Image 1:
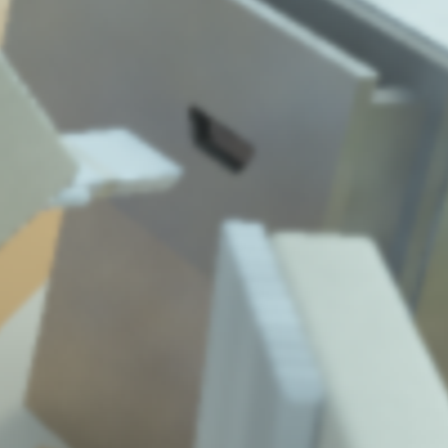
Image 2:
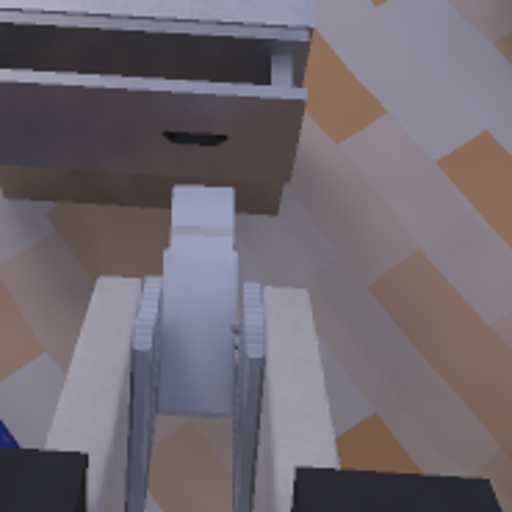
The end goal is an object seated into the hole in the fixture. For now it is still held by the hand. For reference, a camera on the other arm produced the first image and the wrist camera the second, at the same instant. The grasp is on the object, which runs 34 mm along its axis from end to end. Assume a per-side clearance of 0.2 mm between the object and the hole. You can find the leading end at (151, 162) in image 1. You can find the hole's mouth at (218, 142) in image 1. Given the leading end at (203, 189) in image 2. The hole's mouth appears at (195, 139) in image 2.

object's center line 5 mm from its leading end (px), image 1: (103, 167)
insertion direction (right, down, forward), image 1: [0.89, -0.04, 0.46]
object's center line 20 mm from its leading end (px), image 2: (199, 315)
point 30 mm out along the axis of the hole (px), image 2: (181, 322)
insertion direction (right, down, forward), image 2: [0.06, -0.91, 0.42]
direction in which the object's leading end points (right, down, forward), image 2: [0.03, -0.92, 0.39]
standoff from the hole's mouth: 8.3 mm
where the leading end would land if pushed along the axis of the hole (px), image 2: (206, 142)
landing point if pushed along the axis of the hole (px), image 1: (228, 157)
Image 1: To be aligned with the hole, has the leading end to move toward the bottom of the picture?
no
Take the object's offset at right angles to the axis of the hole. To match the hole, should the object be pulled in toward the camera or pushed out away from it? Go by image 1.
Pushed out
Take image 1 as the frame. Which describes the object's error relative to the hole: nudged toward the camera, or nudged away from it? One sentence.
It's nudged toward the camera.
